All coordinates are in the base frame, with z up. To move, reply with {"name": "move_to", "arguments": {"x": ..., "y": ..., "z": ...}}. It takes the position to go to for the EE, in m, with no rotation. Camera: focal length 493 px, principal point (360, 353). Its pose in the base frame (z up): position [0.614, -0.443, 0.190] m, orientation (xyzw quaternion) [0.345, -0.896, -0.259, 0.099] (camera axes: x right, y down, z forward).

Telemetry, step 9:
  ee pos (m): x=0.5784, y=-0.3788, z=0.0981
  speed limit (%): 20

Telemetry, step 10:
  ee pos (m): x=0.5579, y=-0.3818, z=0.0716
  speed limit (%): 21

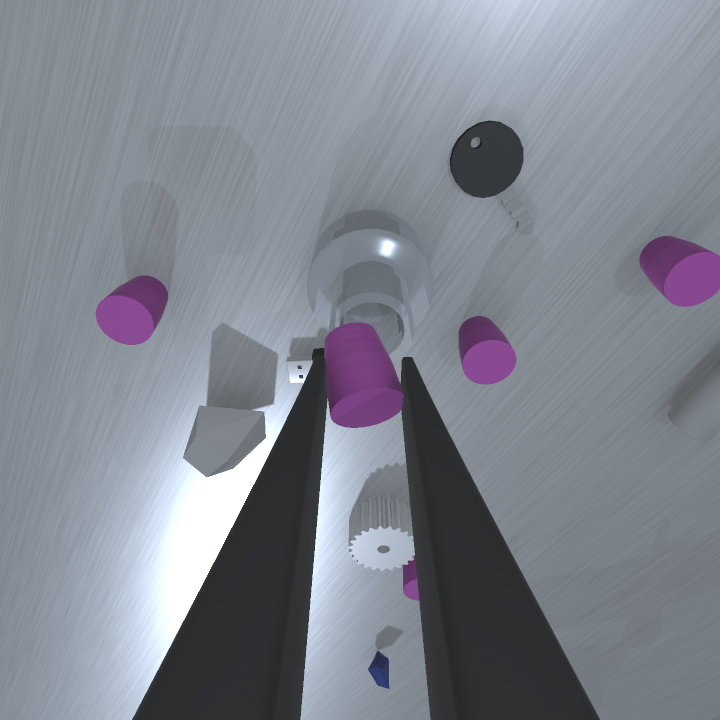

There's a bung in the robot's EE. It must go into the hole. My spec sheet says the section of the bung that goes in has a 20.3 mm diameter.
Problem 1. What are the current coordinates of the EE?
x=0.5579, y=-0.3818, z=0.0716
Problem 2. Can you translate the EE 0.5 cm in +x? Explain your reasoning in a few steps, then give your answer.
Now at x=0.5579, y=-0.3818, z=0.0716
Move by x=0.0050, y=0.0000, z=0.0000
x: 0.5579 + 0.0050 = 0.5629
y: -0.3818 + 0.0000 = -0.3818
z: 0.0716 + 0.0000 = 0.0716
So: {"name": "move_to", "arguments": {"x": 0.5629, "y": -0.3818, "z": 0.0716}}
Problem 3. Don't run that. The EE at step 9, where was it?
x=0.5784, y=-0.3788, z=0.0981
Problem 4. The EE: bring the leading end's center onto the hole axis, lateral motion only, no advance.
{"name": "move_to", "arguments": {"x": 0.5525, "y": -0.3855, "z": 0.0716}}
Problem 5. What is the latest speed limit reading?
21%
